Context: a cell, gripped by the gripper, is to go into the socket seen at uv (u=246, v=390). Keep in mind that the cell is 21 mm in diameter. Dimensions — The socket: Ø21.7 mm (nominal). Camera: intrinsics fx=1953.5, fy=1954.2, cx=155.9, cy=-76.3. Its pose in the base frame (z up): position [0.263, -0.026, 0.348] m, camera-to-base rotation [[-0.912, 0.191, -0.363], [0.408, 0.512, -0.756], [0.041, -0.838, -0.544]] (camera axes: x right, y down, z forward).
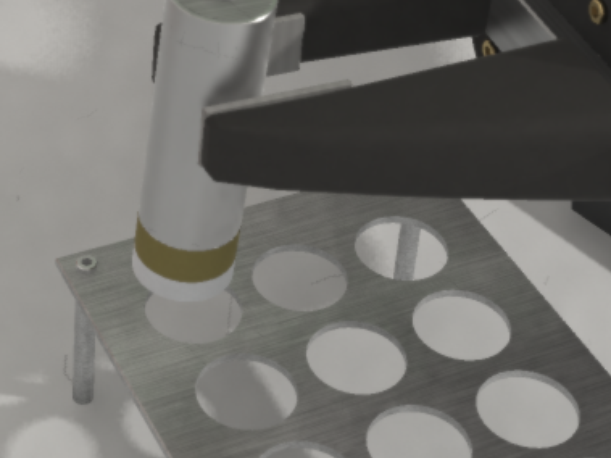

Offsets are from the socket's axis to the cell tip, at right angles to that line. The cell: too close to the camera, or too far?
Too far
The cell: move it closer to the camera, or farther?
Closer
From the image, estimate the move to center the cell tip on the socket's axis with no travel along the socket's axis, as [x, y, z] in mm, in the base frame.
[-10.5, 12.8, 0.0]
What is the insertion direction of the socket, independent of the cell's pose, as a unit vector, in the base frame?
[0.00, 0.00, -1.00]
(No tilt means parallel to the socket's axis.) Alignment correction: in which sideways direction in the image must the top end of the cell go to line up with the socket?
Left
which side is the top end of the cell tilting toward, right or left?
right
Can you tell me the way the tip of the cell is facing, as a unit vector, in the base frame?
[0.05, -0.02, -1.00]
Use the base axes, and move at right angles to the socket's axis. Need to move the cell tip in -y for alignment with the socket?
no
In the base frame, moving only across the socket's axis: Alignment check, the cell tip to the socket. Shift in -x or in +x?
-x
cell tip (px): (182, 267)
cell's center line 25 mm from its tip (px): (195, 174)
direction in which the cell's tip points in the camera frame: [-0.10, 0.83, 0.54]
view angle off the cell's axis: 47°
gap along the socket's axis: 27.6 mm
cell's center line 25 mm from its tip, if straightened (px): (188, 173)
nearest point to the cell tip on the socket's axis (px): (255, 294)
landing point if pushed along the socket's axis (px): (176, 362)
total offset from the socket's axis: 16.6 mm
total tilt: 3°
